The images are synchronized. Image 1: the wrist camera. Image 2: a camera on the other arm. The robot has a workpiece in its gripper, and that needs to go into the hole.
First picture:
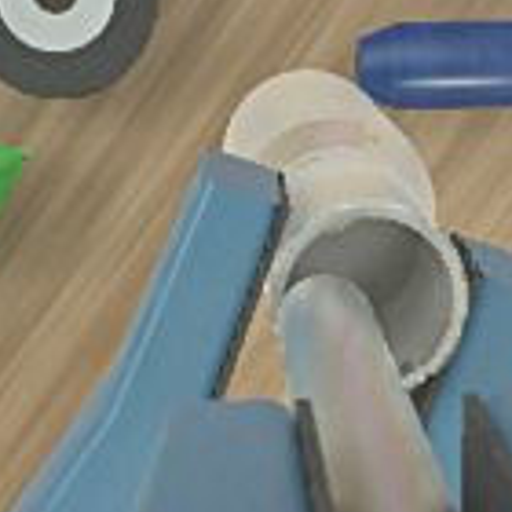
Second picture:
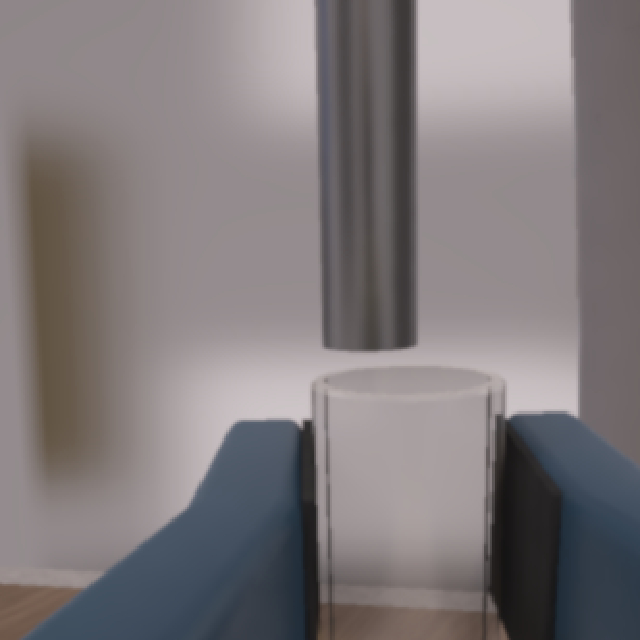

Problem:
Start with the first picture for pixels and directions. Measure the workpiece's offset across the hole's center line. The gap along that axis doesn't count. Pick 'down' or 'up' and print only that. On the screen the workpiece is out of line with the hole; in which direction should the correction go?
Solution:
up
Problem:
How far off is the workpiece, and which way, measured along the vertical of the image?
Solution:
1.1 mm toward the bottom
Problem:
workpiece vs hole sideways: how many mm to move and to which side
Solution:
4.4 mm, right
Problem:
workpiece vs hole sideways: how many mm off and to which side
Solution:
4.4 mm, left
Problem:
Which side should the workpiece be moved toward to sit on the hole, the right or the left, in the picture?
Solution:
right
